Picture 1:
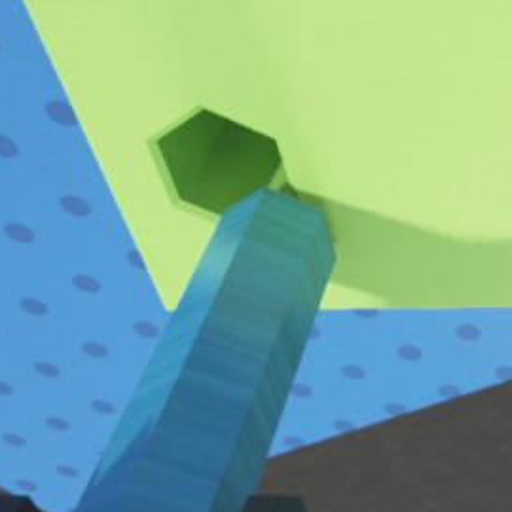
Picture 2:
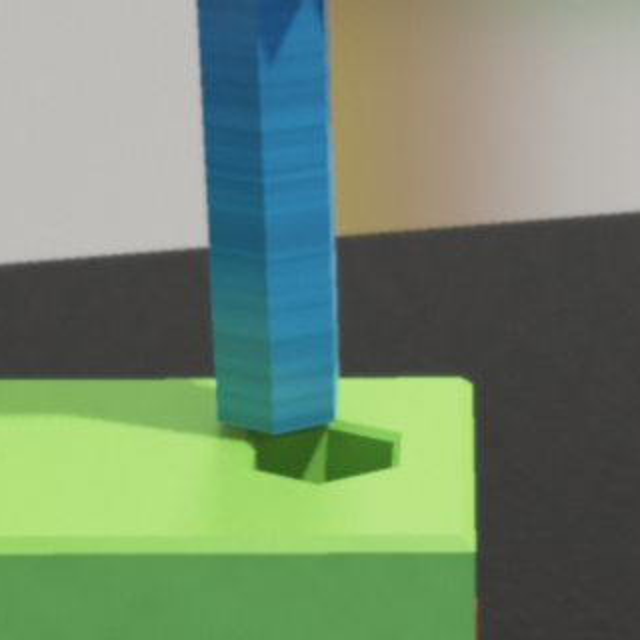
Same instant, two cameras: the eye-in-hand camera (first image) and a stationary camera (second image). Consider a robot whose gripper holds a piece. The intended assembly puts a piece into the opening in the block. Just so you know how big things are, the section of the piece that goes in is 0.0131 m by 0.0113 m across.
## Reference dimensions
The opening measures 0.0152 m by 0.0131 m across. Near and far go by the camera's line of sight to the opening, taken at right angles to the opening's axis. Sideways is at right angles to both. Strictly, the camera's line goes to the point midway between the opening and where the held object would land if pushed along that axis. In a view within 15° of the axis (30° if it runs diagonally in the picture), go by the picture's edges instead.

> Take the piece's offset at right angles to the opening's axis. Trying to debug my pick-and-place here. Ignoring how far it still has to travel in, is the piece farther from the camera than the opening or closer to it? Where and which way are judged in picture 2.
Farther
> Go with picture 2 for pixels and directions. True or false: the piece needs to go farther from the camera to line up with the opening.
False
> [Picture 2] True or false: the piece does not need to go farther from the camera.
True
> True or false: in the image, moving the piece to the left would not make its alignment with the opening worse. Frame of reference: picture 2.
False
